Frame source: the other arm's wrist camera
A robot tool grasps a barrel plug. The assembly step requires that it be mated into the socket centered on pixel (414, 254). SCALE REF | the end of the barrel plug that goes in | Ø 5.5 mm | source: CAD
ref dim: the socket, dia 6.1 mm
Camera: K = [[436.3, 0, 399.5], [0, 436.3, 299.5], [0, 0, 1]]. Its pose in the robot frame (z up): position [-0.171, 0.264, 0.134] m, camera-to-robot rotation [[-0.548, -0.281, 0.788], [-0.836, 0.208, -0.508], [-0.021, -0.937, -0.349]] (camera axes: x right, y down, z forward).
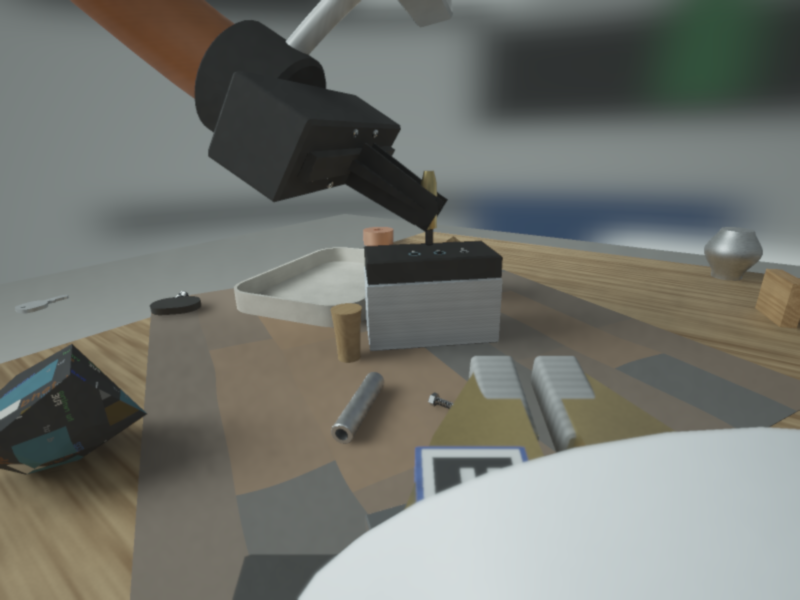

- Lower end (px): (429, 244)
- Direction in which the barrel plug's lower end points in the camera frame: [0.03, 0.94, 0.35]
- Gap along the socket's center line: 7.4 mm
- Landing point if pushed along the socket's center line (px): (429, 256)
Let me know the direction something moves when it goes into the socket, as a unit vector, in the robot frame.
[0.00, 0.00, -1.00]
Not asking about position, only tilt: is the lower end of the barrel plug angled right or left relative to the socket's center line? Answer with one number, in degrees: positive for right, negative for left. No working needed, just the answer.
0
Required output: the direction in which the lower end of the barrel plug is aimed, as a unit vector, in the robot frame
[-0.01, -0.01, -1.00]
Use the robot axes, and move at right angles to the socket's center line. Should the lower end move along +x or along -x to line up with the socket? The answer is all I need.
+x
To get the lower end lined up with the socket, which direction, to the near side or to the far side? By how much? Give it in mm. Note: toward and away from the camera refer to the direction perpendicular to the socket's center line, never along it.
Can't tell exactly from this view: probably between 3.0 mm to the far side and 14.0 mm to the far side. I'd look again from closer, or from another side.
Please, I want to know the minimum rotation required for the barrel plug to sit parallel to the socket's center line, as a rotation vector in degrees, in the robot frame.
[0, 0, 0]
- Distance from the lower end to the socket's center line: 11.0 mm
